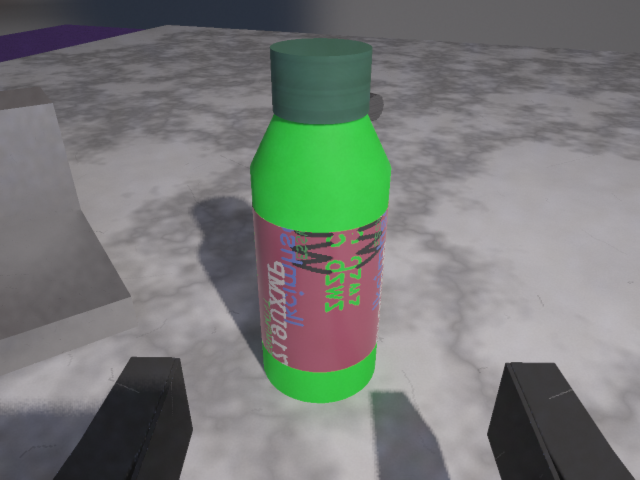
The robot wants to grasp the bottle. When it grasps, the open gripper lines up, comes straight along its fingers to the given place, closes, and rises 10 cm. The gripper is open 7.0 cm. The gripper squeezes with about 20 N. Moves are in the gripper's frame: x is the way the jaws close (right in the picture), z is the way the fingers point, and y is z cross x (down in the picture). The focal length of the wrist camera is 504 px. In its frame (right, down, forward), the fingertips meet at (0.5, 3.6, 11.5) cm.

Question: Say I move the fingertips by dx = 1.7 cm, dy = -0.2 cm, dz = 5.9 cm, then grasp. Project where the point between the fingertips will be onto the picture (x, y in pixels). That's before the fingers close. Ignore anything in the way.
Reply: (389, 253)

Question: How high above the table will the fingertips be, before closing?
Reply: 5.2 cm

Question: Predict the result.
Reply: A finger hits the bottle on the way in.

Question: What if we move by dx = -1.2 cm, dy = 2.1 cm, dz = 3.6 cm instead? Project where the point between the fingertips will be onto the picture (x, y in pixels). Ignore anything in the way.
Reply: (298, 353)

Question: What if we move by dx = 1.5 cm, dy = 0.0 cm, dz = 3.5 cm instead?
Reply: (391, 302)

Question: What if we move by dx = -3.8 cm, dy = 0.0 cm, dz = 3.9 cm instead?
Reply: (207, 292)

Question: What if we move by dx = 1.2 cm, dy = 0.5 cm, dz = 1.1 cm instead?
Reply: (388, 378)

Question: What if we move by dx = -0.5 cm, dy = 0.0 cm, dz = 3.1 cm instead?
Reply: (319, 310)
